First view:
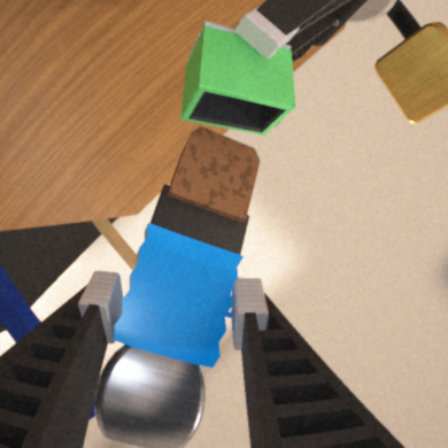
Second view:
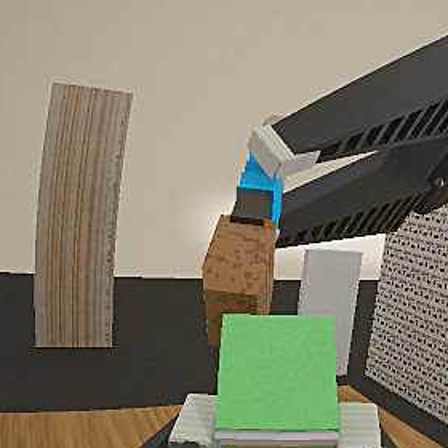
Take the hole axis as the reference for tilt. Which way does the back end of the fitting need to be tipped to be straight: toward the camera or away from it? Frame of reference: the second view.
The back end needs to be tipped toward the camera.
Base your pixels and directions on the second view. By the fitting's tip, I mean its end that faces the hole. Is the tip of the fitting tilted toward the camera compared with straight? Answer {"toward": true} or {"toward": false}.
{"toward": true}
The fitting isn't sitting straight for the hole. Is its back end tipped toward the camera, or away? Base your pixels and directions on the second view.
Away
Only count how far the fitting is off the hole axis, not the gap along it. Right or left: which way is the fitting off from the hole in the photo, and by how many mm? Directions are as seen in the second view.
Left, 11.3 mm
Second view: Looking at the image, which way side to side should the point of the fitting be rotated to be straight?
Right
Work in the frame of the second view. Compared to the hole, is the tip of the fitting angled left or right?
Left.
